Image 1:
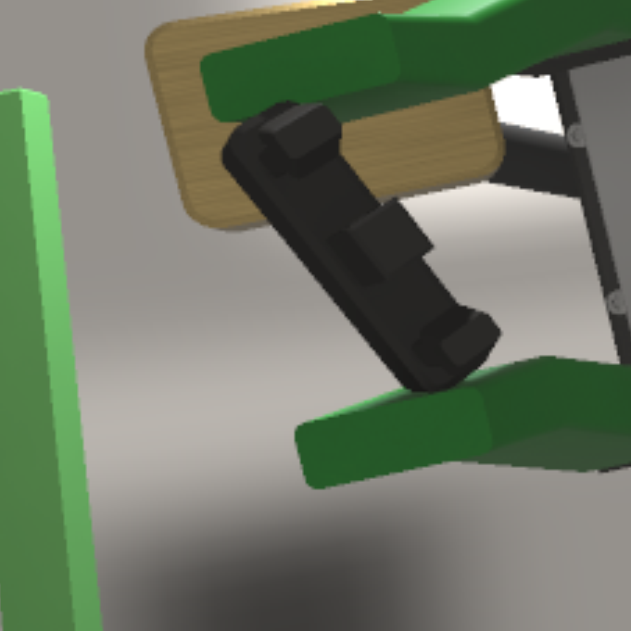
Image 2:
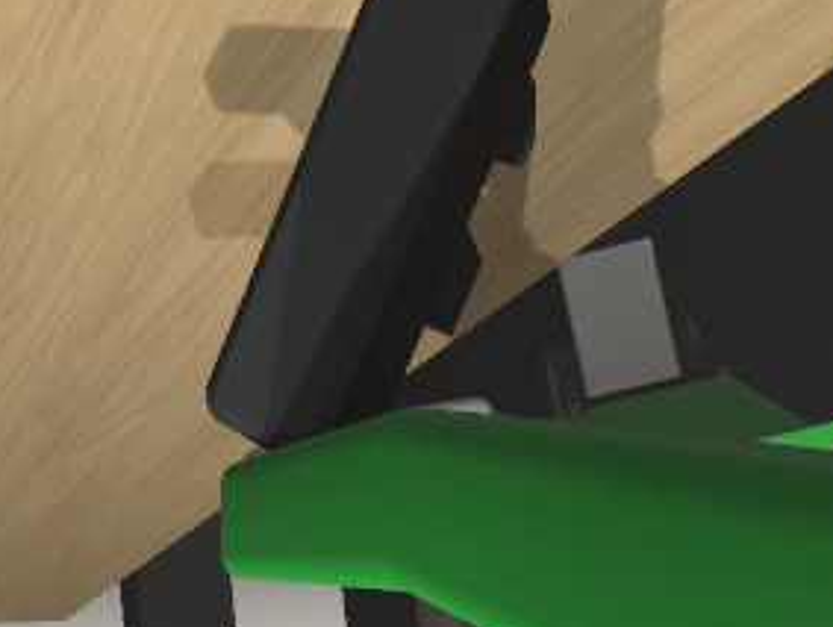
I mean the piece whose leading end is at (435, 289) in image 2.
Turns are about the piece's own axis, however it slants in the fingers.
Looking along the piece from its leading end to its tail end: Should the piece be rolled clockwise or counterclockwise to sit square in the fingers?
Clockwise
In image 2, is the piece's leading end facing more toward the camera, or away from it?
Away
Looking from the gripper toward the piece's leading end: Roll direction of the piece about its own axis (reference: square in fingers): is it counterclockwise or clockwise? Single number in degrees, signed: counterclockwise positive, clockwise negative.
-23
